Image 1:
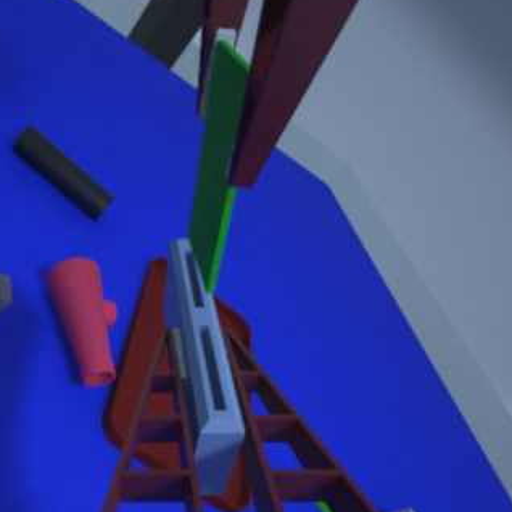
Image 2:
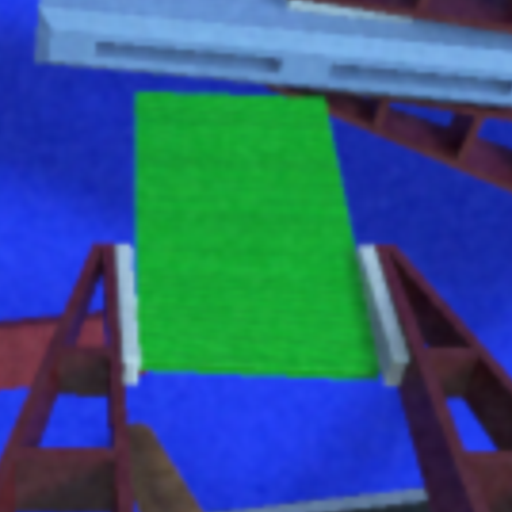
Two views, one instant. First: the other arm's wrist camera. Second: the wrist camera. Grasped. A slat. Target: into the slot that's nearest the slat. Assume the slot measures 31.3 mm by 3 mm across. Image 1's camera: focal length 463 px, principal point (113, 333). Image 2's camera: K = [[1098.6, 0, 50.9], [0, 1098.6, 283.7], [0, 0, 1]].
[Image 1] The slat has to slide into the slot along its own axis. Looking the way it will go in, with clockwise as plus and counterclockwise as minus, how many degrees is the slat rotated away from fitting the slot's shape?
-4°

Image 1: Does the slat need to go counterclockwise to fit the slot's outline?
No

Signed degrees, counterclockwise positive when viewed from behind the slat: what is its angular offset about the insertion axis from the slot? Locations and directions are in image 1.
+4

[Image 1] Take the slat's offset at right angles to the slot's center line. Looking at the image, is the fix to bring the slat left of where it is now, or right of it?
The fix is to bring it left.

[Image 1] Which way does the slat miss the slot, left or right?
right

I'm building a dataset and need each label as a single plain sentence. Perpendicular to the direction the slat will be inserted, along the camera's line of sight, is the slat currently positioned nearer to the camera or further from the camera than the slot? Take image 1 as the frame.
It is positioned nearer to the camera.
